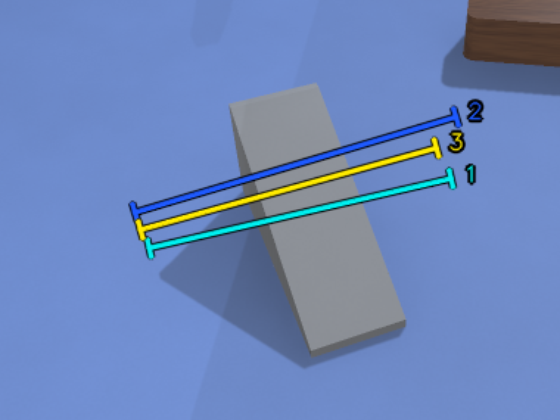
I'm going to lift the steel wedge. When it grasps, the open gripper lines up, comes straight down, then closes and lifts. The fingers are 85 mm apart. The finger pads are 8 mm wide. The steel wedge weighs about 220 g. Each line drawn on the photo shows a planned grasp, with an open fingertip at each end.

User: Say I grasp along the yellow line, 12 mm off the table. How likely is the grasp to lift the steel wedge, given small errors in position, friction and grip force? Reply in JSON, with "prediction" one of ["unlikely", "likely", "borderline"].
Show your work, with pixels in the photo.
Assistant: Open fingertips: [140, 229] and [436, 147]
Way in: clear.
The fingers overlap it by 15 mm from their tips.
Width at the pads: 24 mm
Once gripped, the pads press on it head-on.
Weight: about 220 g
Center of mass: [304, 202], 6 mm horizontally from the middle of where it's gripped
The pads can hold that.
Answer: {"prediction": "likely"}
